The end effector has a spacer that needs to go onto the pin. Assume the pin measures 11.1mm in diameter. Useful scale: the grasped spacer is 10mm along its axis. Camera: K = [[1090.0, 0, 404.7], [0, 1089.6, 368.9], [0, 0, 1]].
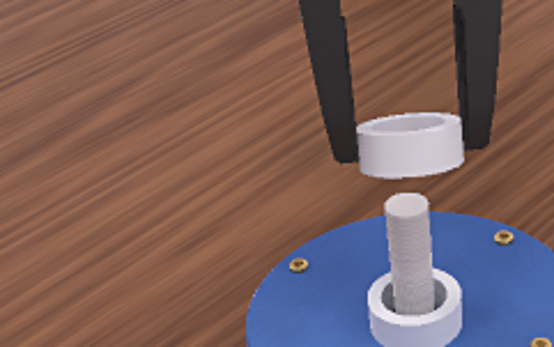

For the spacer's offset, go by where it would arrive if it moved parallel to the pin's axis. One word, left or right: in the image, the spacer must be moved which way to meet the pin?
left
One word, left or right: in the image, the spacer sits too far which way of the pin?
right
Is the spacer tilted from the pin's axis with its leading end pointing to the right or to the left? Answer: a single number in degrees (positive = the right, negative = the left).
+1
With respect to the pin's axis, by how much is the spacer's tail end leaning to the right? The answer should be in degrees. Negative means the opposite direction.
-1
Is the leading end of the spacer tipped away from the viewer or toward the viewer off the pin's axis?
Toward
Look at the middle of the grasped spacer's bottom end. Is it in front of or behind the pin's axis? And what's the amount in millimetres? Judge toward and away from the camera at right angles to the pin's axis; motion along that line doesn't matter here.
1.5 mm in front
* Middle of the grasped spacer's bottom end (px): (411, 165)
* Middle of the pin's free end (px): (406, 204)
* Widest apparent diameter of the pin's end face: 44 px
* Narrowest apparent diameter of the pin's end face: 24 px
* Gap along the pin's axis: 12.1 mm
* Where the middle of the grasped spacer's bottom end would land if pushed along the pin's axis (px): (415, 207)
